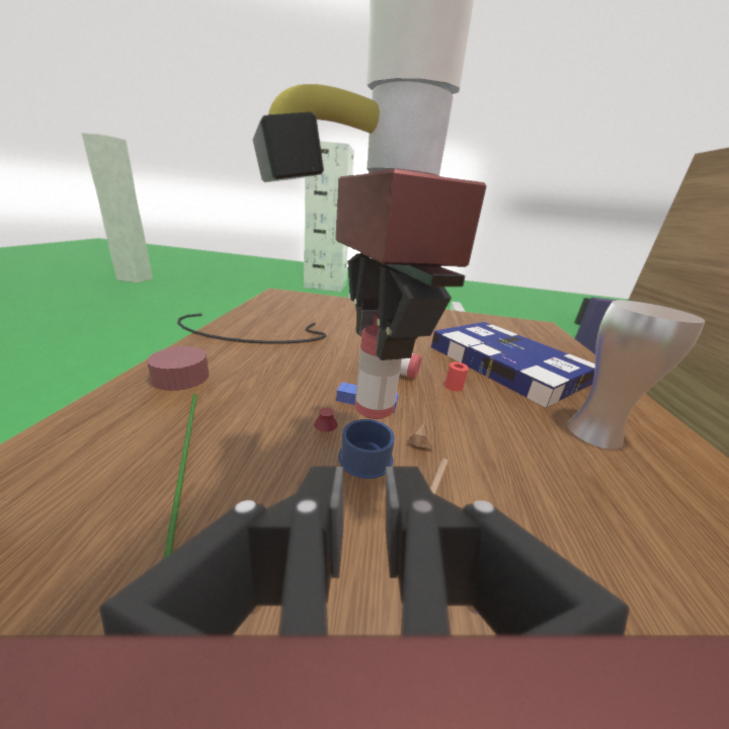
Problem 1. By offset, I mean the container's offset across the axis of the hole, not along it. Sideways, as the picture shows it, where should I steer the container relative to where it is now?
Further left

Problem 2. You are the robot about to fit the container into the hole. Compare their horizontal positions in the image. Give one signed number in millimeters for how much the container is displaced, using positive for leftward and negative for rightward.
-1.9 mm

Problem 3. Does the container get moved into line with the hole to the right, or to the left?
left
